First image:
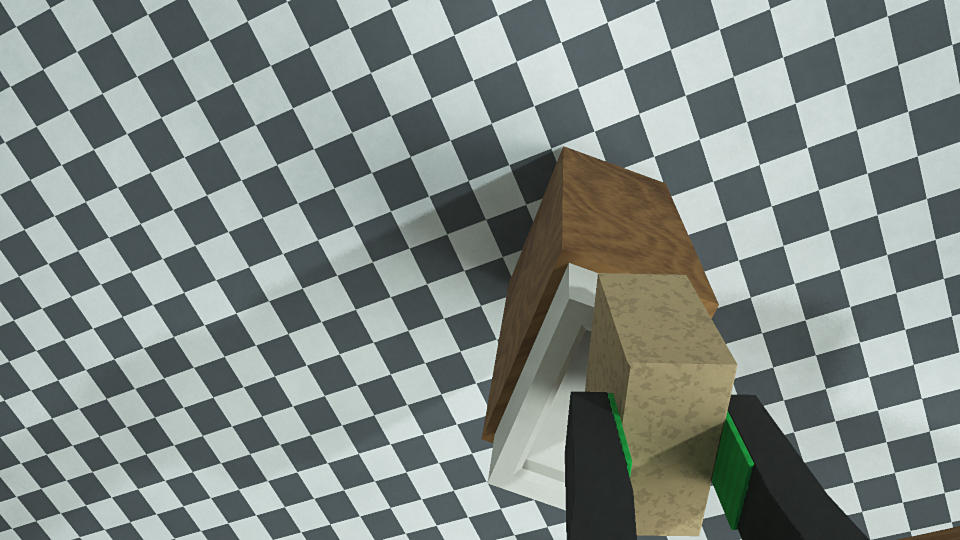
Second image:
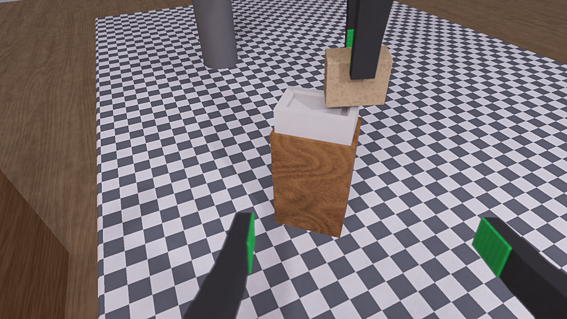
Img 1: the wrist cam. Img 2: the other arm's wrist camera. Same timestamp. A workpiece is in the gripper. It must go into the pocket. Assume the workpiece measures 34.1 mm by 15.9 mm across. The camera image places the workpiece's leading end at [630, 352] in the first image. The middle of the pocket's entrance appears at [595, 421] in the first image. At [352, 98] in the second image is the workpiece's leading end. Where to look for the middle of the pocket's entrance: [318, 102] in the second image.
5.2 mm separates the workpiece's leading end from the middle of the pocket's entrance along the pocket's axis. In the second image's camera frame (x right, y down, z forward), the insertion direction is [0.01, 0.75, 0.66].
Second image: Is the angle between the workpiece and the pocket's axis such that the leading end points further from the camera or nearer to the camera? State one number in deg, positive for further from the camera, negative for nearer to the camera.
7
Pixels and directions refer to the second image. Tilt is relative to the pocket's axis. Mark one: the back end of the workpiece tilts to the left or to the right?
left
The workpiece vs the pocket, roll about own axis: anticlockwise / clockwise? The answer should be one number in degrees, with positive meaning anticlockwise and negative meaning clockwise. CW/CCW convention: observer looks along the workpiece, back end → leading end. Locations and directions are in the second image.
17
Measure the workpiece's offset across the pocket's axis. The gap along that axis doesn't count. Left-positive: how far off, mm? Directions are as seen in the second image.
-21 mm
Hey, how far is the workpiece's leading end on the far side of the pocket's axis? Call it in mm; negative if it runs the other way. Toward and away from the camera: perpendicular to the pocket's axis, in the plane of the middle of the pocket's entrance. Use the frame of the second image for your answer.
-1
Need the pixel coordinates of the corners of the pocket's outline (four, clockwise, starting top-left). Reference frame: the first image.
[586, 333], [677, 365], [603, 500], [521, 472]
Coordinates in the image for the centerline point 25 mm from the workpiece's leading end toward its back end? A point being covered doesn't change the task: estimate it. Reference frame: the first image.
[660, 438]
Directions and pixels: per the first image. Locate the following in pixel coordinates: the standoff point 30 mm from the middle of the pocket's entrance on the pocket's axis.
[602, 525]
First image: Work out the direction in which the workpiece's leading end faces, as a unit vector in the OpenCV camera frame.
[0.00, -0.45, 0.89]
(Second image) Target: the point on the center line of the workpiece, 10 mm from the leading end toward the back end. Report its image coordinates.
[354, 84]
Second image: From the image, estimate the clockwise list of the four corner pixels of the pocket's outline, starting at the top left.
[294, 90], [350, 98], [345, 114], [285, 105]
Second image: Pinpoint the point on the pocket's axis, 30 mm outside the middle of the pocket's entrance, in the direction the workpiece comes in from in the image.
[321, 56]
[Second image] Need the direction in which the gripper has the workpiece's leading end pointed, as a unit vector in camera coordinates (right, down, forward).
[0.06, 0.68, 0.74]
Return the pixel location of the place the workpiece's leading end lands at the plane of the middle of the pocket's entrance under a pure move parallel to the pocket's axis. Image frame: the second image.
[351, 105]
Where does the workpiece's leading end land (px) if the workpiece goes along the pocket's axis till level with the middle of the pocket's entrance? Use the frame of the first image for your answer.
[628, 339]
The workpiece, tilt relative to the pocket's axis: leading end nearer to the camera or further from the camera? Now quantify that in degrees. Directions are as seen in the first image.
Nearer, 4 degrees
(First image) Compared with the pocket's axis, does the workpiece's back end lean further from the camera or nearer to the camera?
Further
